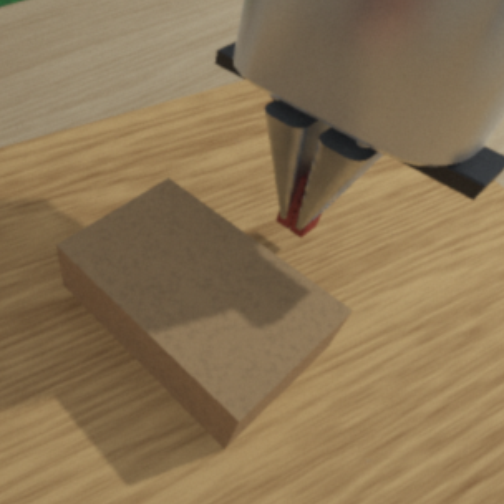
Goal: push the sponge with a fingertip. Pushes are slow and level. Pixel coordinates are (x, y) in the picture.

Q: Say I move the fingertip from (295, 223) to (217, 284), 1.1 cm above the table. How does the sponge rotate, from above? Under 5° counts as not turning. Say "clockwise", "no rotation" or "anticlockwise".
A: no rotation
